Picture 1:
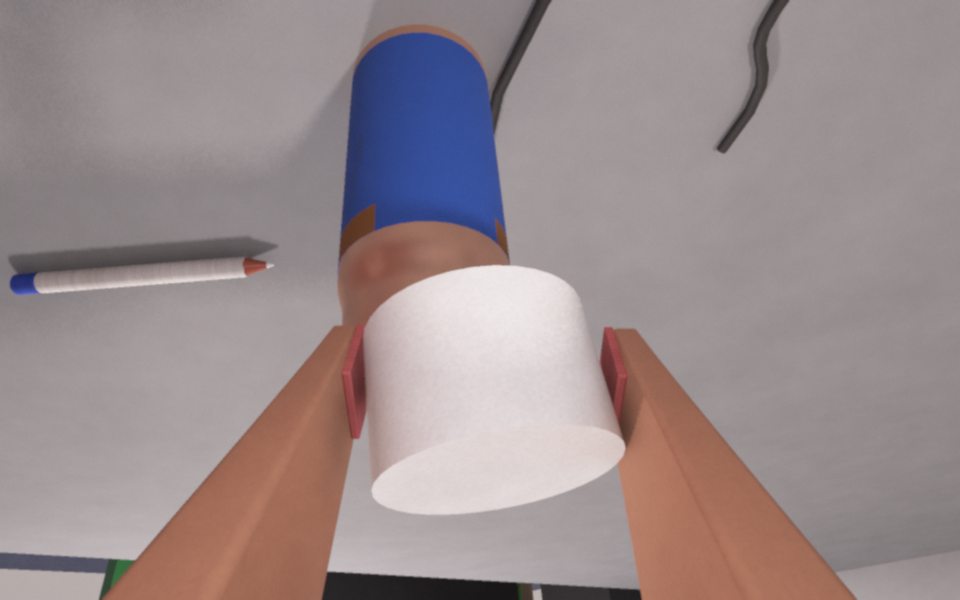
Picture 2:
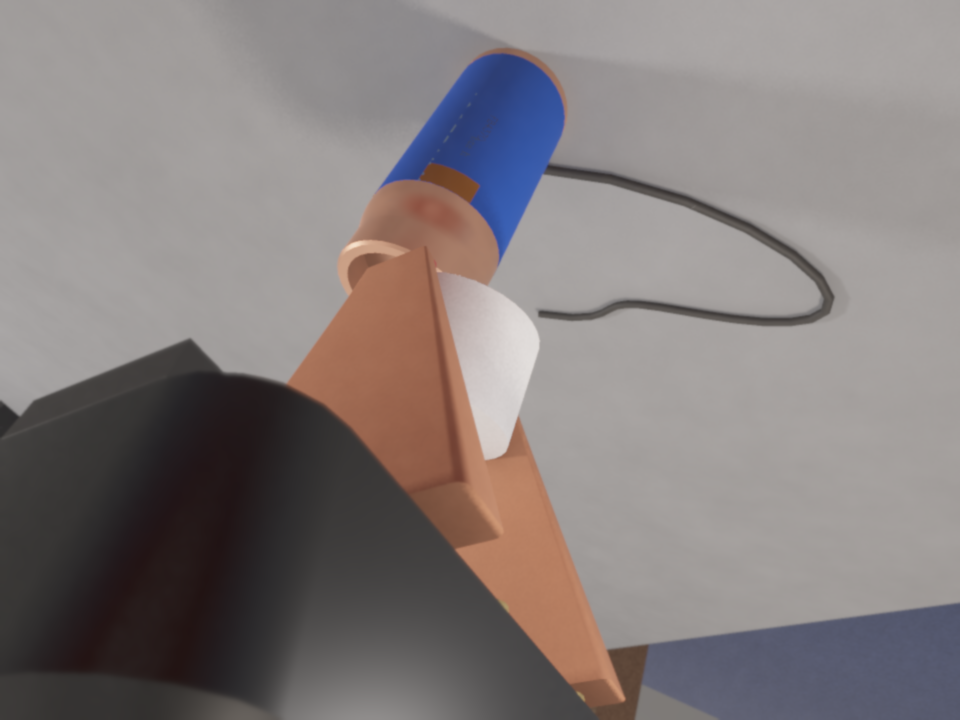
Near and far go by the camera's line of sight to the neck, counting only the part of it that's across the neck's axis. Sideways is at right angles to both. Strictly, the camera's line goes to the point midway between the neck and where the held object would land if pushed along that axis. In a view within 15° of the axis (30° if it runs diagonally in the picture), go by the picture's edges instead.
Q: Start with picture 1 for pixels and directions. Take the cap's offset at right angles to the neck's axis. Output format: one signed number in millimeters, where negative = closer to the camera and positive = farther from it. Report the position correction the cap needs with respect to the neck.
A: 16.2
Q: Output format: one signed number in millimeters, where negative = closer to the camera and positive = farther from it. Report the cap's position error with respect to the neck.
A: -16.2
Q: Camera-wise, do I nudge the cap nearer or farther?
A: farther
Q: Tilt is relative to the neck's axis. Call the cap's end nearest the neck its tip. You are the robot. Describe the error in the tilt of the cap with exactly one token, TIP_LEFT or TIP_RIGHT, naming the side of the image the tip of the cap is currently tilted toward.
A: TIP_LEFT
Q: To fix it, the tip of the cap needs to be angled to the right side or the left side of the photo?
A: It needs to be angled to the right side.
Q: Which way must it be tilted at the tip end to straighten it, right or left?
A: right
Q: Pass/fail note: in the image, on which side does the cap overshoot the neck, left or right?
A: Right
